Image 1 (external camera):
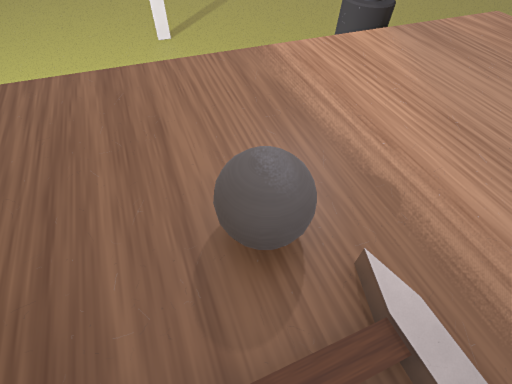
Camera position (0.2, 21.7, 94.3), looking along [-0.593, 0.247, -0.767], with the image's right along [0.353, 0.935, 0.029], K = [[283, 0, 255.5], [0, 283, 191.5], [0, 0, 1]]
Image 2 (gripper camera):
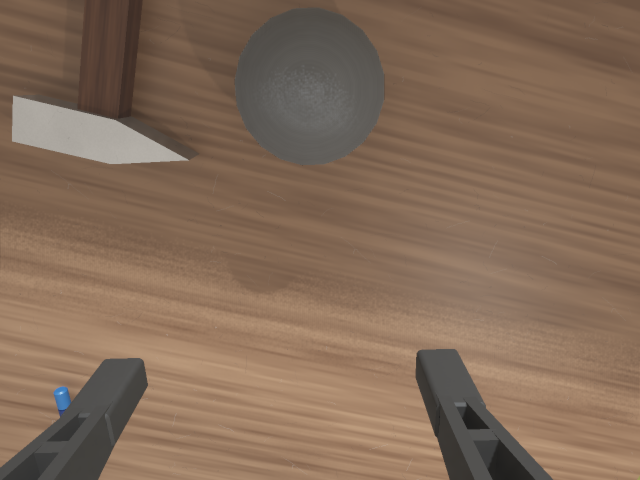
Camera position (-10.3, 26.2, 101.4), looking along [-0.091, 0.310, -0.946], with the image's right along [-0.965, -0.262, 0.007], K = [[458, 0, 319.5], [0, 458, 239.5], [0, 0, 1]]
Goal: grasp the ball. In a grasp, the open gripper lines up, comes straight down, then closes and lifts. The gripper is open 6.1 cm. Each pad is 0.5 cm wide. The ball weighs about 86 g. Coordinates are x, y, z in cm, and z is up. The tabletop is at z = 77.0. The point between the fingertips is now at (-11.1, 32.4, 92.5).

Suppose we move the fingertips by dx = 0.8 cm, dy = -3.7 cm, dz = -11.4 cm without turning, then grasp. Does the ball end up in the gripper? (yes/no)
no

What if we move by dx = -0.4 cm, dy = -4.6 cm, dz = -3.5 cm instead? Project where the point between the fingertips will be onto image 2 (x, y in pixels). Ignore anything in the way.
(344, 154)

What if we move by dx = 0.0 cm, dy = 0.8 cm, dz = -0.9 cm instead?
(276, 372)
